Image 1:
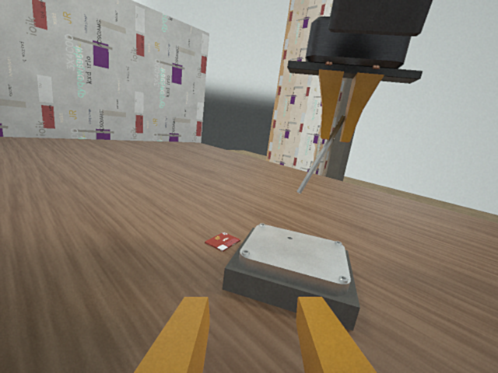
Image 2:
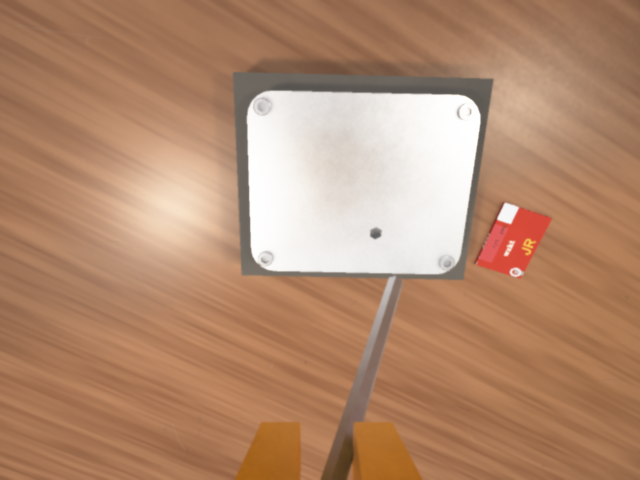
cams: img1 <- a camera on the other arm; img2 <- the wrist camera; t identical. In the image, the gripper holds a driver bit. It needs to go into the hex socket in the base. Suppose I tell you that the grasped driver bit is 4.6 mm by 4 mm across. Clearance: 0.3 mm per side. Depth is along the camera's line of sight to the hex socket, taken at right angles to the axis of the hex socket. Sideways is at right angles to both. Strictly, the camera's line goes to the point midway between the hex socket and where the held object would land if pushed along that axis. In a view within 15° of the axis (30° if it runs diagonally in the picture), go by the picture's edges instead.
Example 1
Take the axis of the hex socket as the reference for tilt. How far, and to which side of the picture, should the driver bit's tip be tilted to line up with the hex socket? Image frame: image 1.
20° to the right
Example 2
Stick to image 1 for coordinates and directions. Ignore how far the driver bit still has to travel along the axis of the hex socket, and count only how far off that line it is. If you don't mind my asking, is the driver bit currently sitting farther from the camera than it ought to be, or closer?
farther
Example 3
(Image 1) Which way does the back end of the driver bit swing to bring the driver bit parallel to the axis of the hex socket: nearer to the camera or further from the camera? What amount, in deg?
Nearer, 13 deg
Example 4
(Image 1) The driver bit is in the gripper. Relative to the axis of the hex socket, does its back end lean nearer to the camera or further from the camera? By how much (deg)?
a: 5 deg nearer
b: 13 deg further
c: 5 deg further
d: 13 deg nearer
b
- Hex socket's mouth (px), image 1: x=289, y=238
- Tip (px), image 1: x=298, y=192
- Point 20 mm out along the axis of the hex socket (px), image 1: x=293, y=218
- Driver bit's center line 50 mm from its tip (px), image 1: x=328, y=143
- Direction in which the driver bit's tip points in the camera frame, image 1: [-0.49, 0.86, 0.11]
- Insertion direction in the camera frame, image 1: [-0.13, 0.96, 0.26]
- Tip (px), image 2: x=395, y=281
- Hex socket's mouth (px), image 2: x=375, y=233
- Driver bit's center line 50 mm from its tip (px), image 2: x=349, y=430
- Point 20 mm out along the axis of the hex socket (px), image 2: x=383, y=250
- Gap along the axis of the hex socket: 44.5 mm
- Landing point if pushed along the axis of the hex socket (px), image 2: x=375, y=234
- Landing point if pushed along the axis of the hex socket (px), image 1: x=289, y=237
